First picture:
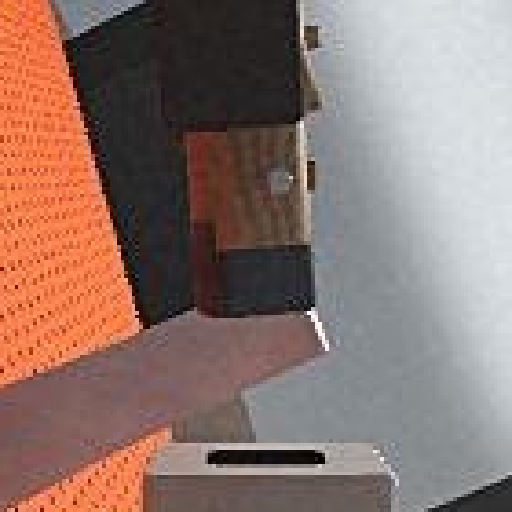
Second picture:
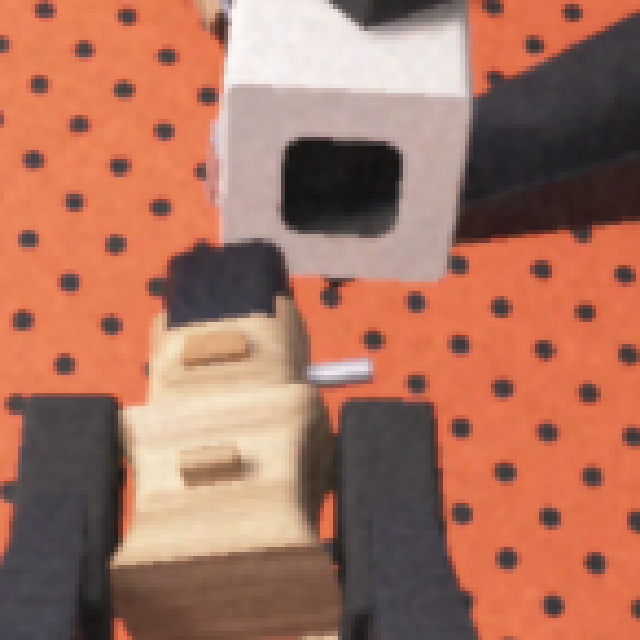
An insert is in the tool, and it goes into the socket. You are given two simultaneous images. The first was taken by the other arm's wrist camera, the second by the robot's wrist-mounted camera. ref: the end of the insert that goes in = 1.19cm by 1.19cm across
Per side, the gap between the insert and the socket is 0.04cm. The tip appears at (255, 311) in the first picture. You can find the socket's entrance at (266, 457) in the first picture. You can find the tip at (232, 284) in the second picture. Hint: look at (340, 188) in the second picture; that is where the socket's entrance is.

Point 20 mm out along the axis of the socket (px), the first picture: (266, 264)
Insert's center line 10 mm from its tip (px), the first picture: (249, 218)
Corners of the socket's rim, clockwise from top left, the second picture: (282, 135), (406, 142), (395, 239), (278, 232)
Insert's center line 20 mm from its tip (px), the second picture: (229, 443)
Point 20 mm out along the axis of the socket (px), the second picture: (334, 318)
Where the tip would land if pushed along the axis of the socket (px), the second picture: (242, 190)
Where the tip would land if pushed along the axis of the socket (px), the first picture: (255, 445)
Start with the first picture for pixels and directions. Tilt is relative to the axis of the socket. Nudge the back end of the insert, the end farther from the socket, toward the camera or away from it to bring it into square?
Away from it
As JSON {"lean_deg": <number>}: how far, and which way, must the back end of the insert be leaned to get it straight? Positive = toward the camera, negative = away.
{"lean_deg": -3.6}
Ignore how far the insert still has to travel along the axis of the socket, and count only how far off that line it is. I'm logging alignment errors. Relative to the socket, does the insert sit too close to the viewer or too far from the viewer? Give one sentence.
It sits too far from the viewer.
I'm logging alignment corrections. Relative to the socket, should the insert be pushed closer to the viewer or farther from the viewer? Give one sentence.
It should be pushed closer to the viewer.
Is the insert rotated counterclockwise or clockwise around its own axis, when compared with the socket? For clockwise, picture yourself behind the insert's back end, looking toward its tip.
Counterclockwise
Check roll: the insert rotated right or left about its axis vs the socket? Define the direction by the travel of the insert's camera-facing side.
Right
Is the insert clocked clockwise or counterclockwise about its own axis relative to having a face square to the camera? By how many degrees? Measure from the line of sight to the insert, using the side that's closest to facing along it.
Counterclockwise, 13.9°
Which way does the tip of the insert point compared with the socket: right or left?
Right
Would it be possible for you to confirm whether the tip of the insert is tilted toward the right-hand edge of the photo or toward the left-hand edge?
It is tilted toward the right-hand edge.
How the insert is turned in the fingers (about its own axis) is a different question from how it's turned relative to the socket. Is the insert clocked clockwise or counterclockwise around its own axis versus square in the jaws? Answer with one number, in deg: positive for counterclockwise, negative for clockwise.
13.4
